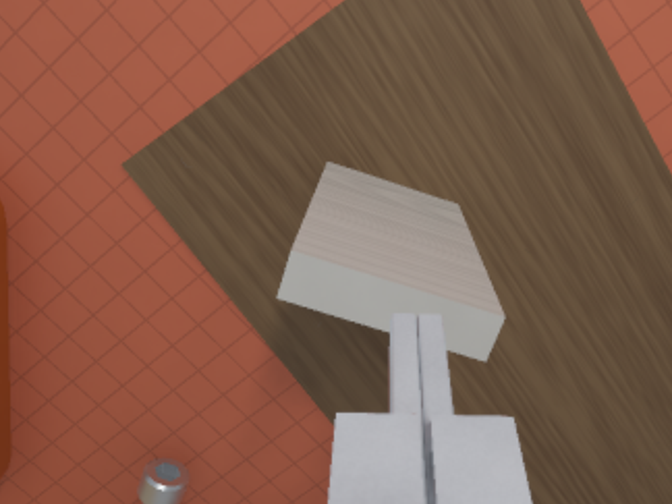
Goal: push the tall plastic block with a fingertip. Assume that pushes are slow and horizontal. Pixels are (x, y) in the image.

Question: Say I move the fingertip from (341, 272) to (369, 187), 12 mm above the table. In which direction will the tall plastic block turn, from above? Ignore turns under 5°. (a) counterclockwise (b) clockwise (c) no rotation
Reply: b
